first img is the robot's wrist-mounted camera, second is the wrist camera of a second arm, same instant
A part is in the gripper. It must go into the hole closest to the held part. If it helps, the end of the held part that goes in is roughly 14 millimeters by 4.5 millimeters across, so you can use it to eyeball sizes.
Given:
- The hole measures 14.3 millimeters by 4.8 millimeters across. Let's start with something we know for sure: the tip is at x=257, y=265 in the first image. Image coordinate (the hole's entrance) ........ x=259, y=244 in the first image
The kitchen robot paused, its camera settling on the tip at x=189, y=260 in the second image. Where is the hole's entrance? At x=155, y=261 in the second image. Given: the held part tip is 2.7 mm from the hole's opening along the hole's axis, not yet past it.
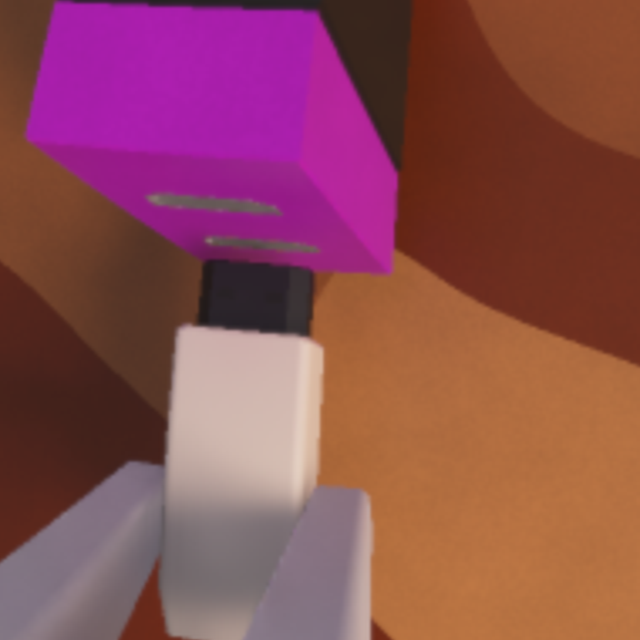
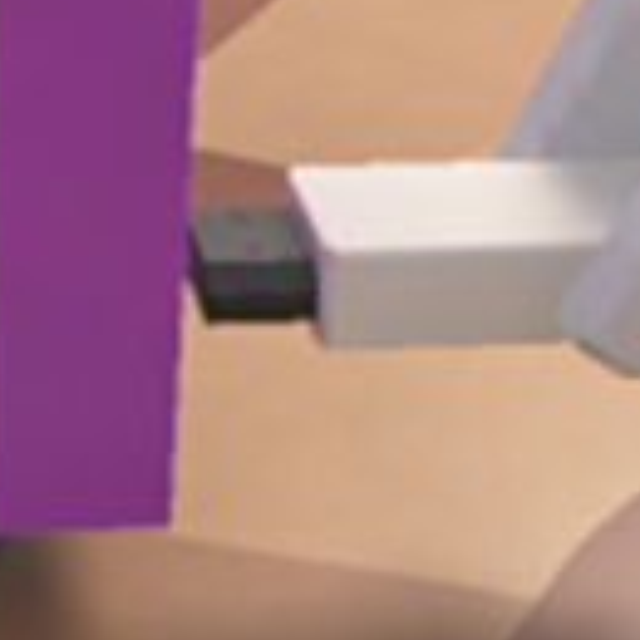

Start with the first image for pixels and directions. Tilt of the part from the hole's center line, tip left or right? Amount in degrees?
0.0°
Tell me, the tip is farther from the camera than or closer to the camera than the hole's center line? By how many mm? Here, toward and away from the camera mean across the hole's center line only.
0 mm
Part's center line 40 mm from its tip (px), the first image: x=236, y=581
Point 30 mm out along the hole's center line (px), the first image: x=241, y=480
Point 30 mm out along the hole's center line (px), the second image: x=530, y=250
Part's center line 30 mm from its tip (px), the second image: x=564, y=249
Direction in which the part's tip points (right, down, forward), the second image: [-1.00, 0.03, -0.04]
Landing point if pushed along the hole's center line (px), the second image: x=155, y=261
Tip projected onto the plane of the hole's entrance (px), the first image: x=259, y=244
